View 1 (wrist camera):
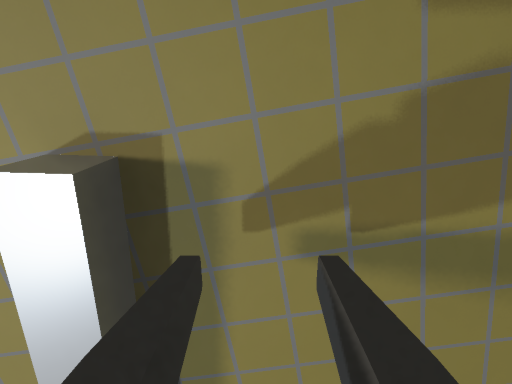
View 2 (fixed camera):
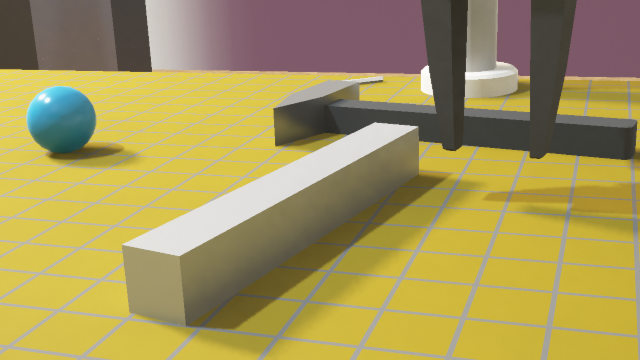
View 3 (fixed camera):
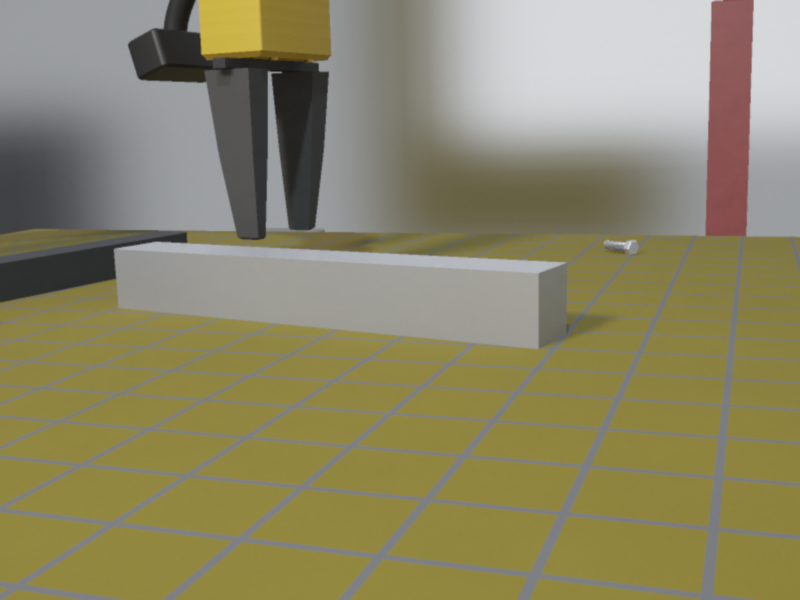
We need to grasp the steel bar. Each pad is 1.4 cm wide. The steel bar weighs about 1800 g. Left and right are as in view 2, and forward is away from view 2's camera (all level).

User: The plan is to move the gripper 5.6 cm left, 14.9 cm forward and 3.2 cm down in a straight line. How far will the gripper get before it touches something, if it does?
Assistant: About 4.3 cm
